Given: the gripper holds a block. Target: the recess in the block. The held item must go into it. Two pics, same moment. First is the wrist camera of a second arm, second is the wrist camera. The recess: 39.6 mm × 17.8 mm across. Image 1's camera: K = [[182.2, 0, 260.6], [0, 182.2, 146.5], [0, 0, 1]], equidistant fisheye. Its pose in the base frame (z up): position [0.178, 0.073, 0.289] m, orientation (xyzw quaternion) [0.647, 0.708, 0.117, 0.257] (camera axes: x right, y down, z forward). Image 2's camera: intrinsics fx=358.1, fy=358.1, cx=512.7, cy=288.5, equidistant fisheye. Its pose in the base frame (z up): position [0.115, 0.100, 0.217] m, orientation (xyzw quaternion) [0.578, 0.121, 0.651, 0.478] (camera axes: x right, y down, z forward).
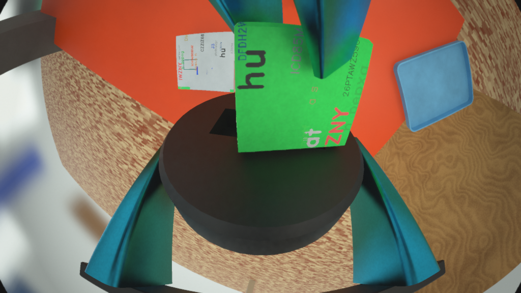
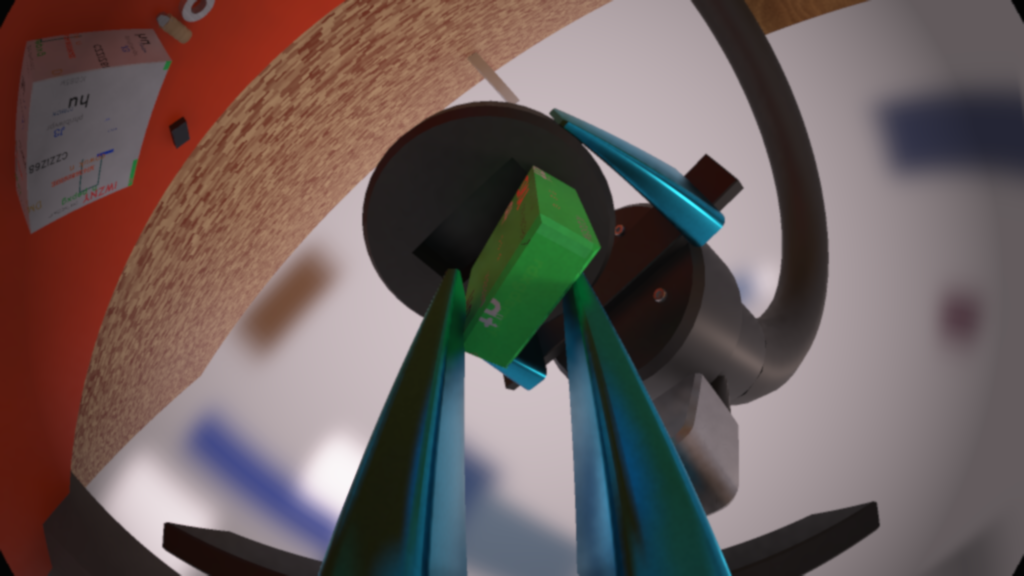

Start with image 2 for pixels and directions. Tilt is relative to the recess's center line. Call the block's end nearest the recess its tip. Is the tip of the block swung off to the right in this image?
Yes.

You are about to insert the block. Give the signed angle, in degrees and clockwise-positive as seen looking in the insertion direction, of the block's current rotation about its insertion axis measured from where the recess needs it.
-18°

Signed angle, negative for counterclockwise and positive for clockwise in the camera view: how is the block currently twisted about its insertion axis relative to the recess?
-18°

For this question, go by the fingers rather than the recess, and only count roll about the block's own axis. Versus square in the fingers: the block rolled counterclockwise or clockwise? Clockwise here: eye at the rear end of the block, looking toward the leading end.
clockwise

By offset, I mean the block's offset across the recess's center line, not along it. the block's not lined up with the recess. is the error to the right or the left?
to the right

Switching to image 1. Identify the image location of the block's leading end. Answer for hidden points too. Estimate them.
(290, 138)

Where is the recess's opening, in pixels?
(269, 125)

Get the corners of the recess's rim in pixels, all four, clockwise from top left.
(225, 108), (320, 120), (325, 149), (208, 133)

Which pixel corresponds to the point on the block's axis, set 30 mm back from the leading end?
(303, 43)

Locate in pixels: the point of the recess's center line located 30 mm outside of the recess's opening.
(275, 41)

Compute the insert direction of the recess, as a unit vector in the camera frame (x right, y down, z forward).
[-0.03, 0.75, 0.66]

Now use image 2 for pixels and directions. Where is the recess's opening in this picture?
(481, 229)

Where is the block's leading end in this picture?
(520, 229)

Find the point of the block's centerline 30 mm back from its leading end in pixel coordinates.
(520, 291)

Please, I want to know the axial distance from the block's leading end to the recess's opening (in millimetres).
0.9 mm

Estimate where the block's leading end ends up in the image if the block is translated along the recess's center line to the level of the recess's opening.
(520, 228)

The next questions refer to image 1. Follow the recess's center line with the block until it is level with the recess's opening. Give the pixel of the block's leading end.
(290, 141)

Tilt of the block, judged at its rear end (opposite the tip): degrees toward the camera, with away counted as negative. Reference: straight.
-3°
